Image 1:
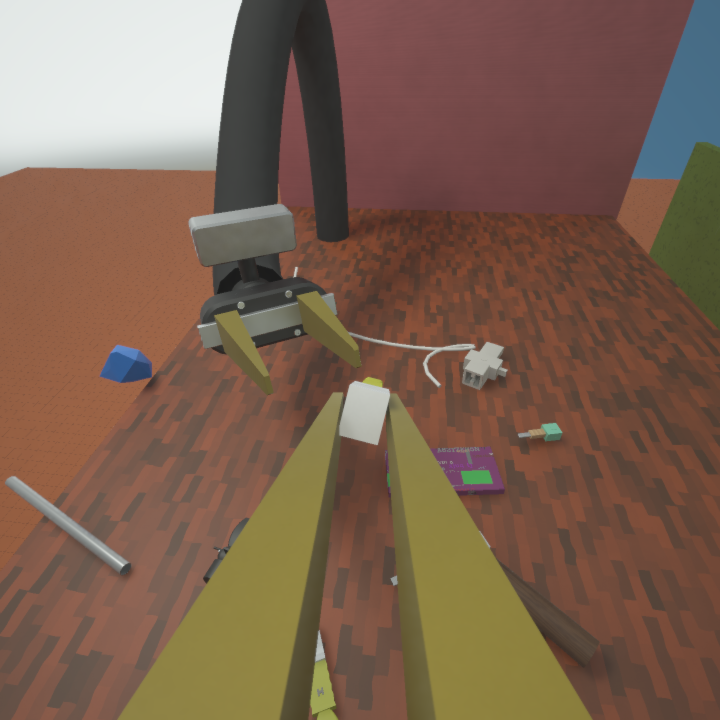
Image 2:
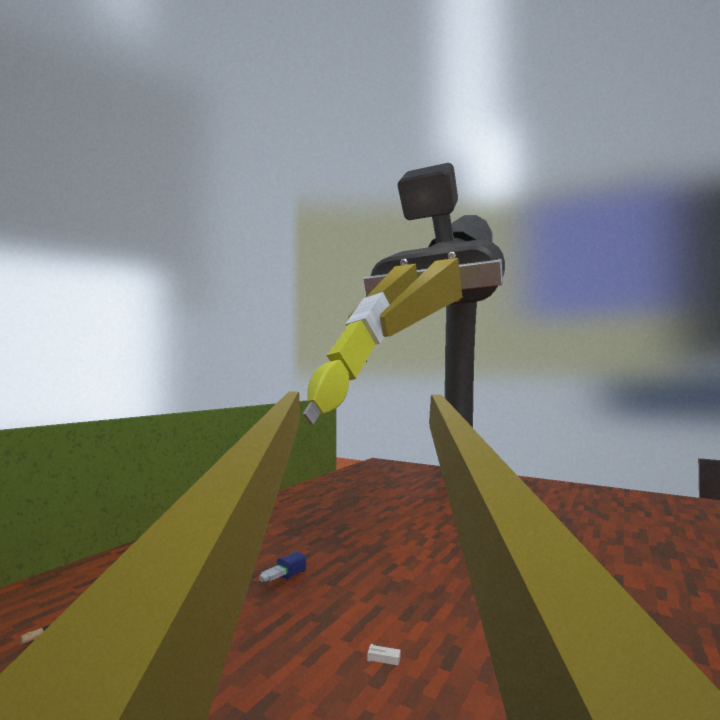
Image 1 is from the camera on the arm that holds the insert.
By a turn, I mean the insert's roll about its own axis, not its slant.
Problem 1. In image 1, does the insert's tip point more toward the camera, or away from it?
away

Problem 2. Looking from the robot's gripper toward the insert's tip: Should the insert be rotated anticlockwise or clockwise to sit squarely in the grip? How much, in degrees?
anticlockwise, 13°

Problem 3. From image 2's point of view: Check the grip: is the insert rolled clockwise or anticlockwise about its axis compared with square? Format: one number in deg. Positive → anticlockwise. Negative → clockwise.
13
